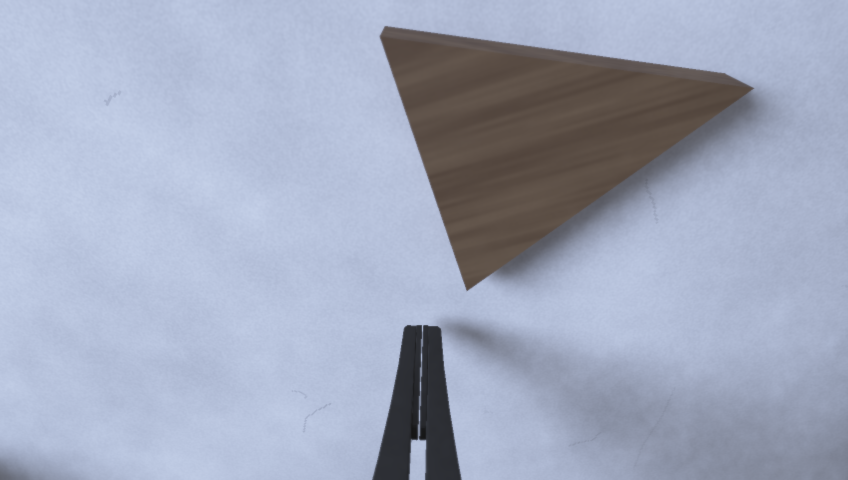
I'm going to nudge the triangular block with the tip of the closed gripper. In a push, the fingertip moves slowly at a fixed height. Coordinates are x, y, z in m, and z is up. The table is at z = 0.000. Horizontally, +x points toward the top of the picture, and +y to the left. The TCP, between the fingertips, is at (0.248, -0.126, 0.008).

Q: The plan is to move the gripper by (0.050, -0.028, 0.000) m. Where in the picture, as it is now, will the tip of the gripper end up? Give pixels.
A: (549, 158)

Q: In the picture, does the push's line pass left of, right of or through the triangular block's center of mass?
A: Right of it

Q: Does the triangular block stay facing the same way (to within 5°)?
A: No.

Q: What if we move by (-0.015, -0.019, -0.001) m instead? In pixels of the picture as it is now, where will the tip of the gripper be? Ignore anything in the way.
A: (489, 369)

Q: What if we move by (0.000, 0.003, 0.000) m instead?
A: (411, 330)
